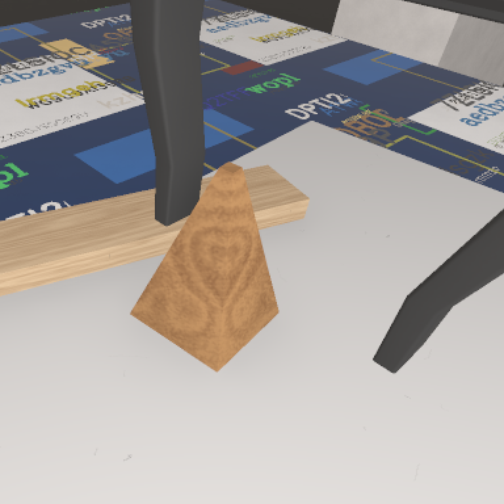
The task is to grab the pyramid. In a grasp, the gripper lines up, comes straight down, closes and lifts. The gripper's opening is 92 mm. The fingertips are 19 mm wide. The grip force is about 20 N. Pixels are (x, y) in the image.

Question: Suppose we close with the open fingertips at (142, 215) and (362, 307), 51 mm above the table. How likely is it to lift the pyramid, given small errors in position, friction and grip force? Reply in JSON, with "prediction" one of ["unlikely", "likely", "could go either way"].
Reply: {"prediction": "likely"}
